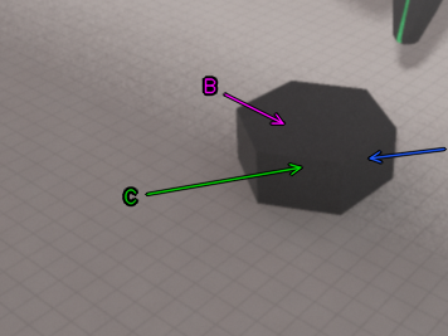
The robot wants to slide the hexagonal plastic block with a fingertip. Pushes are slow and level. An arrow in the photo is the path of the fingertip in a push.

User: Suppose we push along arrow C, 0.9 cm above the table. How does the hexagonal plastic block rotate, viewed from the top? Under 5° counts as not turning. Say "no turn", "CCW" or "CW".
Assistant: CCW
